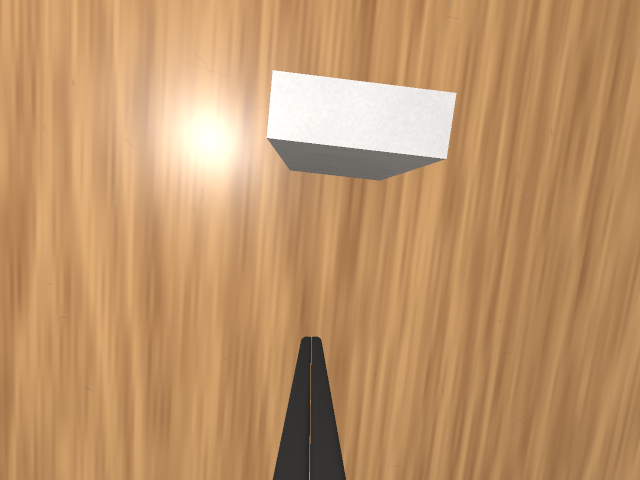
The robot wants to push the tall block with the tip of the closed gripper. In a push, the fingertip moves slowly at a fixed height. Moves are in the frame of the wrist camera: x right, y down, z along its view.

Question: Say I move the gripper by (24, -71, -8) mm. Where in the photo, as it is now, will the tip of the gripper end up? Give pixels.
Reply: (375, 160)

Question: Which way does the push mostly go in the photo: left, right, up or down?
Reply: up

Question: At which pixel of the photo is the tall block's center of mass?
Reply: (345, 144)

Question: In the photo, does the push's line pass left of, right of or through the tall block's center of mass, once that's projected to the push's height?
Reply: Right of it

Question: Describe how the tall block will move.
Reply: It slides, and turns counterclockwise by about 25° (seen from above).
